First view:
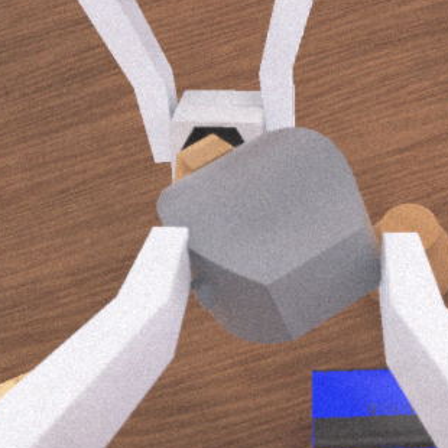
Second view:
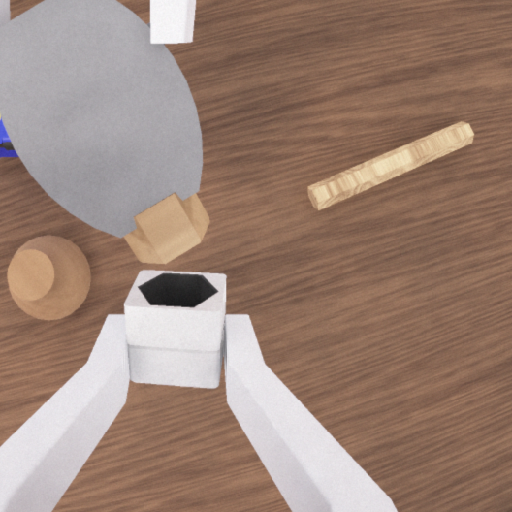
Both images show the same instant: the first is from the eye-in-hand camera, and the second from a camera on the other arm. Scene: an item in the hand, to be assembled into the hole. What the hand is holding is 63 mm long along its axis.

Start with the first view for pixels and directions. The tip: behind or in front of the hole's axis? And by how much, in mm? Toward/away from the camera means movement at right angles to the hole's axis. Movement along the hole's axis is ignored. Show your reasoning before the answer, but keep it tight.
The first view: tip at (207, 171), hole at (216, 159)
The second view: tip at (176, 242), hole at (177, 289)
Let g be the gap along the axis, d the offset away from the first view's camera, and s the offset to the right in the first view
s ≈ -1.4 mm
In the first view it looks 3.5 mm out along the axis: 0.45 g + 0.89 d + 0.01 s = 3.5
In the second view it looks 11.3 mm out along the axis: 0.89 g + 0.42 d + 0.19 s = 11.3
Solving: g = 14.6 mm, d = -3.4 mm
Answer: In front, 3.4 mm

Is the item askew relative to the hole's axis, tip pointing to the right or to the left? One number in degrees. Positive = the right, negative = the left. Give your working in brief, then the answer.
Tip at (207, 171)
50 mm back along its center line: (295, 254)
If it were straight, that would be at (174, 288)
The difference has a component of 108.4 px to the right
At about 5.25 px/mm, that's 108.4 / 5.25 = 20.6 mm
Its back end leans asin(20.6 / 50) = 24° that way, so its tip points to the left
Answer: -24

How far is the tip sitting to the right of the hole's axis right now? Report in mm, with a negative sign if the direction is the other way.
-1.4

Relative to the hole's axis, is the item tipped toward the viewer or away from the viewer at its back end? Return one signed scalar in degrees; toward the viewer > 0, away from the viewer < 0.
14

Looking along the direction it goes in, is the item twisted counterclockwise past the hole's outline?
Yes.
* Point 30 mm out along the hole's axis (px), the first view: (200, 215)
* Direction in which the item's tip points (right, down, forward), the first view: [-0.44, -0.31, 0.84]
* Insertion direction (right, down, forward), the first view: [0.02, -0.44, 0.90]
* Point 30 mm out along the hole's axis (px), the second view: (176, 176)
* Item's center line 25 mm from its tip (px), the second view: (123, 154)
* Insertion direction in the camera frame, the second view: [0.00, 0.90, 0.43]
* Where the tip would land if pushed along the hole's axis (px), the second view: (177, 295)
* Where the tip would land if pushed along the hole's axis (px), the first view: (214, 146)
